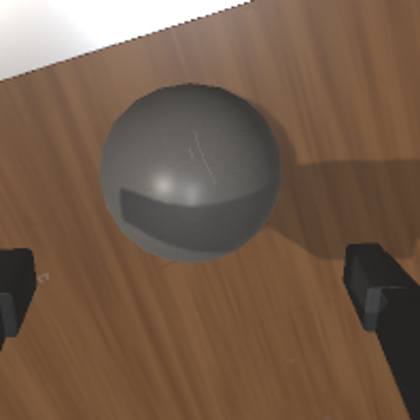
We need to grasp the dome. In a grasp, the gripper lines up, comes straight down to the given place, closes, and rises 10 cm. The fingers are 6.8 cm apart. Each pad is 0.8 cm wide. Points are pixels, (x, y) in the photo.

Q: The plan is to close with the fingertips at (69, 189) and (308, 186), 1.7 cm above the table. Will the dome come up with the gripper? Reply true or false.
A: false
